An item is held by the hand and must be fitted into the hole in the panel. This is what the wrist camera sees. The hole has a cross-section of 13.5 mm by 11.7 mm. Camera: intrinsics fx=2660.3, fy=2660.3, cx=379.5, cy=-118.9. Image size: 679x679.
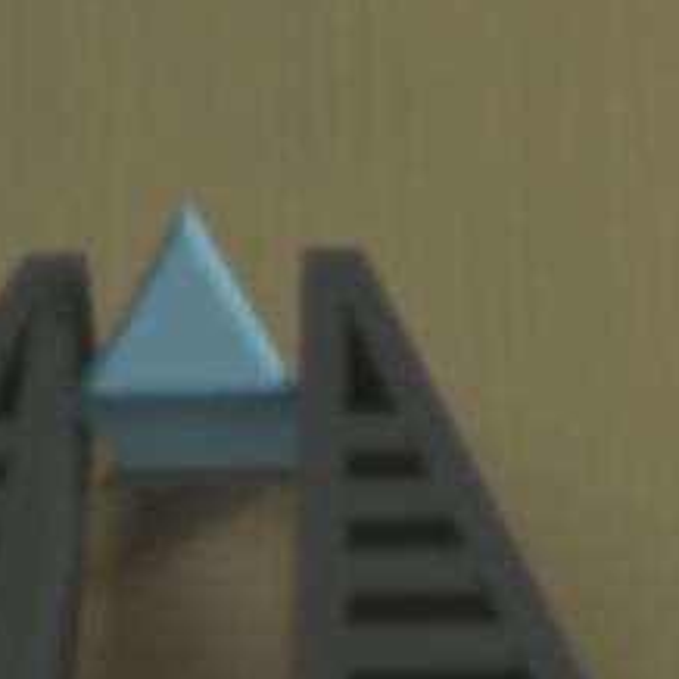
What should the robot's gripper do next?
Shift the item 0.5 mm left. Then slide it straight in.
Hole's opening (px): (217, 417)
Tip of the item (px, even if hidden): (225, 411)
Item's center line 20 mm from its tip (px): (202, 368)
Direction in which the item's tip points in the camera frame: [0.00, 0.30, 0.95]
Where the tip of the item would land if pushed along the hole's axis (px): (227, 413)
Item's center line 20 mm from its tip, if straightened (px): (202, 367)
